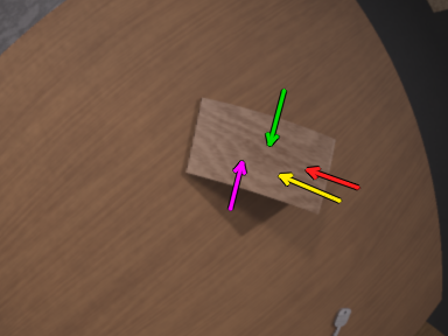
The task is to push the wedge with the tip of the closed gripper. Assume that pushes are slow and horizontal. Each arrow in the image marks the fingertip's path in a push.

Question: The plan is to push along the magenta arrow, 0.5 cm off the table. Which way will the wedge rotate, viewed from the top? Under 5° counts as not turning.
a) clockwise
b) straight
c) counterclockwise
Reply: a
